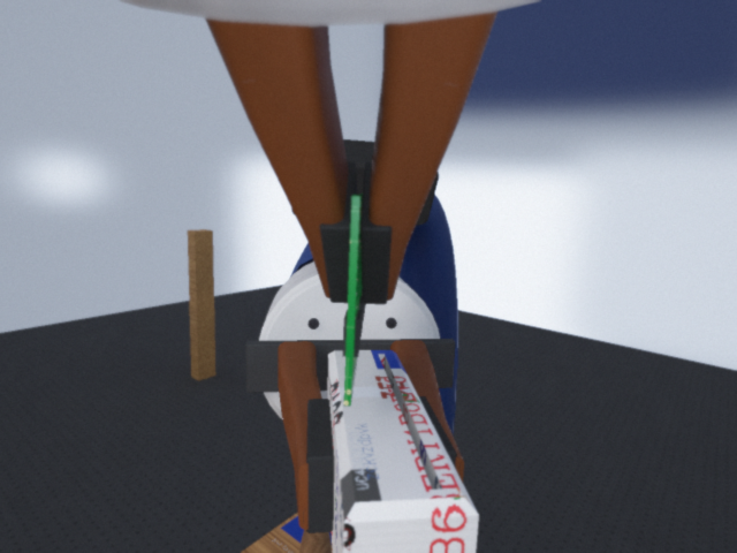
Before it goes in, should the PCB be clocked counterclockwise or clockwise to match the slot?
counterclockwise

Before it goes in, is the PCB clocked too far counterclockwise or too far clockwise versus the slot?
clockwise

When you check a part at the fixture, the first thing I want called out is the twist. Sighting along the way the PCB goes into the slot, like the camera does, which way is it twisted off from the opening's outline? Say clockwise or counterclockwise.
clockwise

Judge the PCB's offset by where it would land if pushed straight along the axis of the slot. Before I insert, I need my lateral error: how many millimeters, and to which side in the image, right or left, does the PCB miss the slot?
13 mm, left

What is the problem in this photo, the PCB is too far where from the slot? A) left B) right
A

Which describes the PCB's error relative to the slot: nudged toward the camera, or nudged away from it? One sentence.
It's nudged away from the camera.

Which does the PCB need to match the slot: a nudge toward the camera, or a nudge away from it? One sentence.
It needs a nudge toward the camera.
